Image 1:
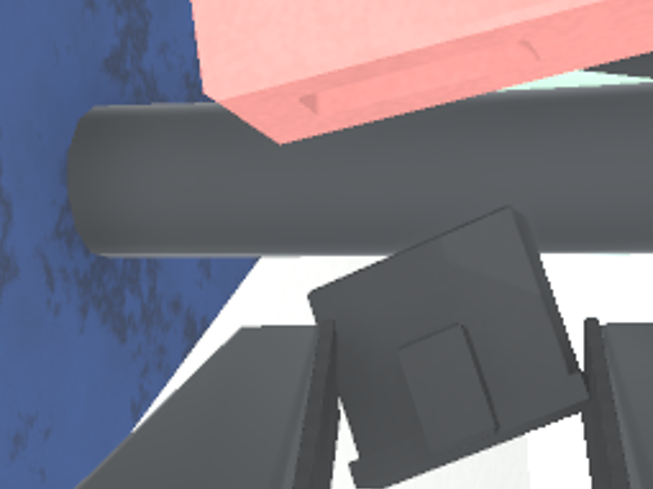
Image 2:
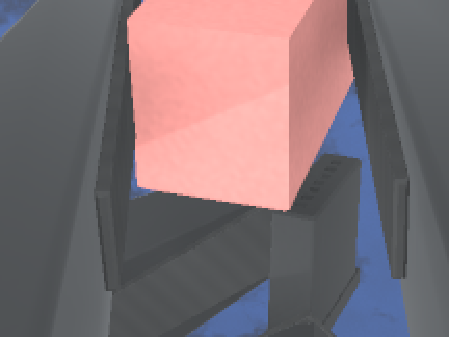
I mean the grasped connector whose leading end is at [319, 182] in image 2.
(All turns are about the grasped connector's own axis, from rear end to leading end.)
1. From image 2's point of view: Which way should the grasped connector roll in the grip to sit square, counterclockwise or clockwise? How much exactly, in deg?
Counterclockwise, 20°
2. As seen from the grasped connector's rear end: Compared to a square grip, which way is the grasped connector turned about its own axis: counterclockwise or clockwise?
Counterclockwise
